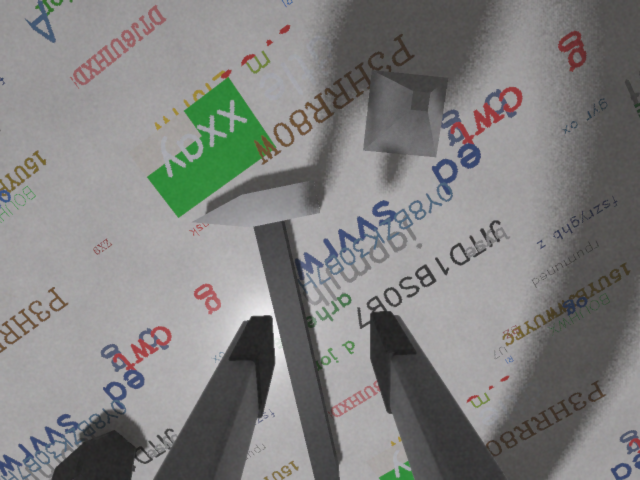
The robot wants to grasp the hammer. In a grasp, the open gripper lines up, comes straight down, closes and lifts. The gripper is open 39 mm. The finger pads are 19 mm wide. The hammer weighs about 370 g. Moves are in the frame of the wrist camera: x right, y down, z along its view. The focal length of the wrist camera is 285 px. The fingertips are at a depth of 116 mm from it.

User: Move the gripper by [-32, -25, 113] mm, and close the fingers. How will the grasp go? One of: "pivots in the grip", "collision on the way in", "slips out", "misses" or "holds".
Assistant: holds
